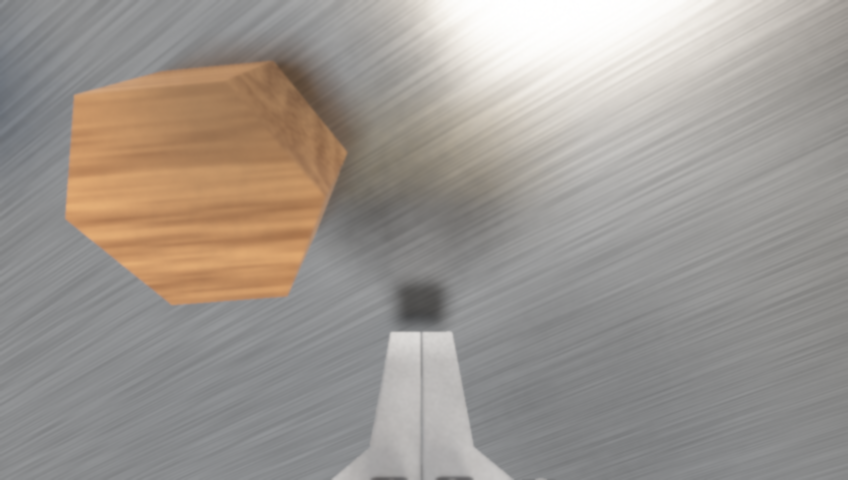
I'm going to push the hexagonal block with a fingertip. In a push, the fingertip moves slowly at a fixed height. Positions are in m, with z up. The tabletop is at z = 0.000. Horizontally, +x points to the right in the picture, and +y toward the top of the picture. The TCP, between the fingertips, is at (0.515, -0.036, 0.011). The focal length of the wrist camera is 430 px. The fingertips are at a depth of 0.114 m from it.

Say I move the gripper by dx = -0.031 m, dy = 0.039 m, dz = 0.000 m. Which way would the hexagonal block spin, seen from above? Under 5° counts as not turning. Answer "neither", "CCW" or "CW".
neither
